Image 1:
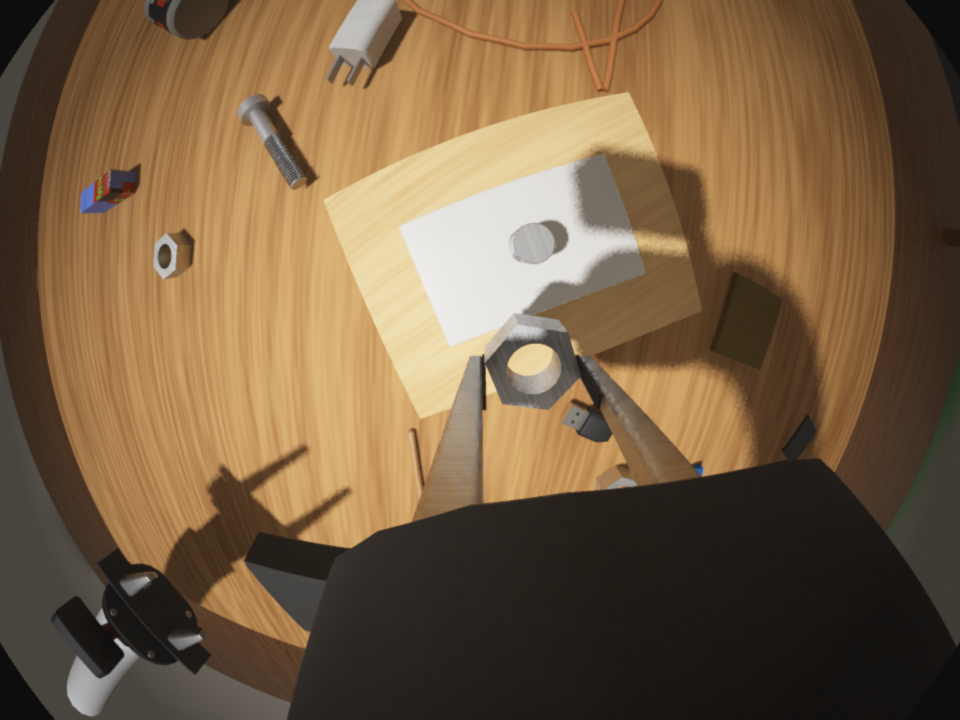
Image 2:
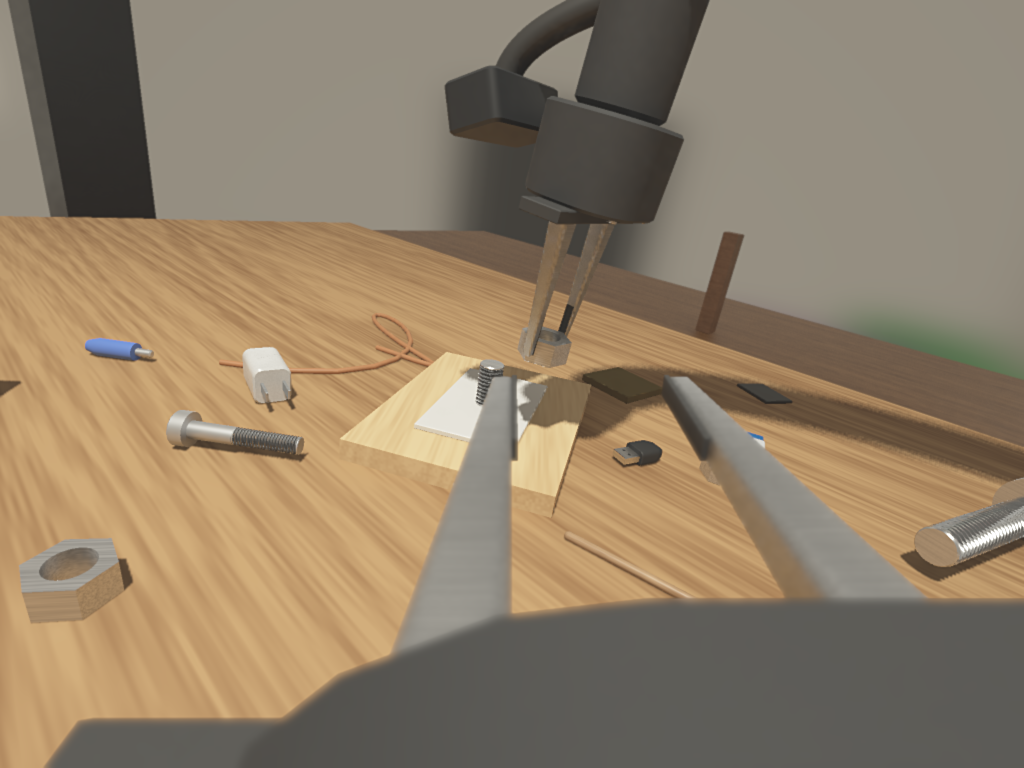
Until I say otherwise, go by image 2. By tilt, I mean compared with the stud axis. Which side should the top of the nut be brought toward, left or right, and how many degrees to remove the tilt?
Left, 4°
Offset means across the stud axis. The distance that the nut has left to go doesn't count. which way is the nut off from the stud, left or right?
right
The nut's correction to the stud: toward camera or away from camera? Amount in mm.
Away from camera, 23.0 mm.
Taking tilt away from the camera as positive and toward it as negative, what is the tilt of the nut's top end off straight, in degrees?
-3°
